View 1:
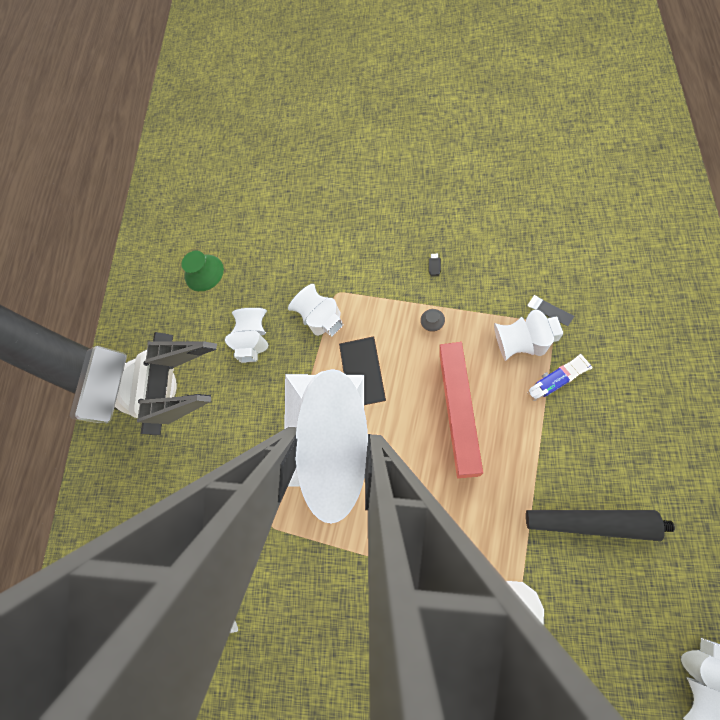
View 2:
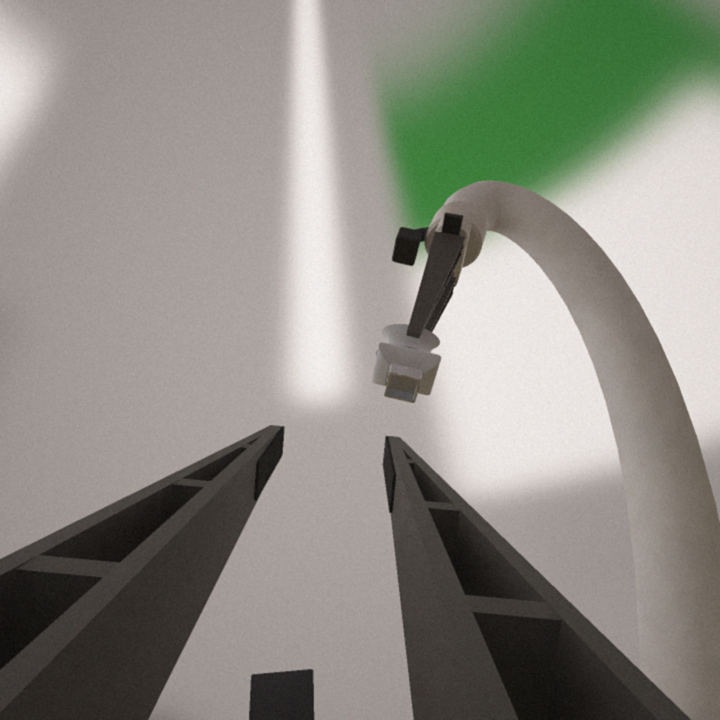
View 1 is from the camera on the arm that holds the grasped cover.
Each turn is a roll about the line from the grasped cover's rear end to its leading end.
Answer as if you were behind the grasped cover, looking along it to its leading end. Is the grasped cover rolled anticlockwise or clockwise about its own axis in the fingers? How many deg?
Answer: 5 deg anticlockwise
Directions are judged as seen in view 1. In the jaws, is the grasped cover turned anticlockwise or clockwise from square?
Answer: Anticlockwise
